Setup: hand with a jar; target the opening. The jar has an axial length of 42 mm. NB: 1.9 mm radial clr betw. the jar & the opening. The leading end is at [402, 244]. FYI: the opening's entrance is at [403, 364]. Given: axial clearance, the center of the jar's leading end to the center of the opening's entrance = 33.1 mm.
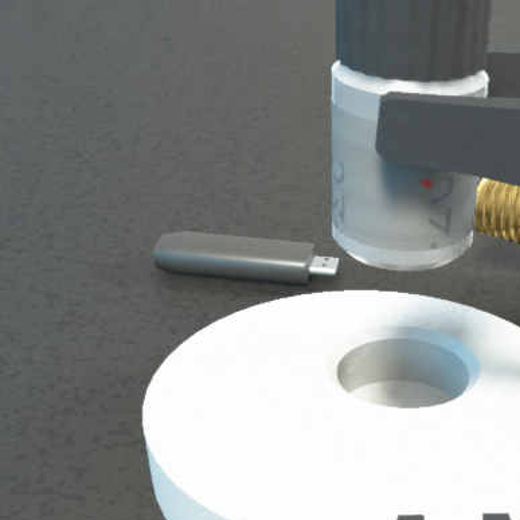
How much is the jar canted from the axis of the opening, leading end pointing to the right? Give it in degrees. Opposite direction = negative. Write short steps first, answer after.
Leading end at [402, 244]
30 mm back along its center line: [410, 60]
If it were straight, that would be at [410, 59]
The difference has a component of 0.5 px to the right
At about 6.56 px/mm, that's 0.5 / 6.56 = 0.1 mm
Its tail end leans asin(0.1 / 30) = 0° that way
Answer: 0
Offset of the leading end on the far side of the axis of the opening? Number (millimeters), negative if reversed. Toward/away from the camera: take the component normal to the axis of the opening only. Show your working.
Leading end at [402, 244], opening at [403, 364]
Gap along the axis ≈ 33.1 mm
Pushed straight in, it lands at [394, 402]
Its miss has a component of 38.1 px nearer to the camera
Scale that way ≈ 2.72 px/mm
Offset = 38.1 / 2.72 = 14.0 mm
Answer: -14.0
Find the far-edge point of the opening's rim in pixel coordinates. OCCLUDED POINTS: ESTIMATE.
[405, 330]
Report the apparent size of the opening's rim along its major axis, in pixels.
134 px
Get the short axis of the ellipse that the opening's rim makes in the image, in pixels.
72 px
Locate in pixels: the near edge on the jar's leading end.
[400, 270]
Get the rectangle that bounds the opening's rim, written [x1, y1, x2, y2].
[336, 330, 470, 402]
